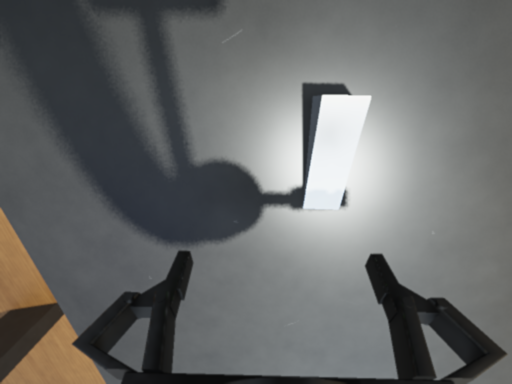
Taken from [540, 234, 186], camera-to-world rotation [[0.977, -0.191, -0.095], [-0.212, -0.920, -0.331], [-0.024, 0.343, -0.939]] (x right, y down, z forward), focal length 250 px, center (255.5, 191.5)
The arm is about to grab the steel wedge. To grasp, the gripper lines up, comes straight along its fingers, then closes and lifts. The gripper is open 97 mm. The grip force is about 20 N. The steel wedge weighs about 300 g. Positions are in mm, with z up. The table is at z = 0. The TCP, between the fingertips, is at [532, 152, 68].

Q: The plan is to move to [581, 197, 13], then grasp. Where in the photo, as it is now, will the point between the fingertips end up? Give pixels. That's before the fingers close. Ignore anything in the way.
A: [332, 142]

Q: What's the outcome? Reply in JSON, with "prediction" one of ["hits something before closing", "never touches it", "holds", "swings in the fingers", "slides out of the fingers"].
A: {"prediction": "holds"}

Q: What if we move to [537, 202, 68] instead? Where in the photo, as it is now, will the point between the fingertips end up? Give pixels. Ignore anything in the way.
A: [268, 169]

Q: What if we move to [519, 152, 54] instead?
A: [256, 247]

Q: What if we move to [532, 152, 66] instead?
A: [278, 255]

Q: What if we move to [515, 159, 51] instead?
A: [247, 236]
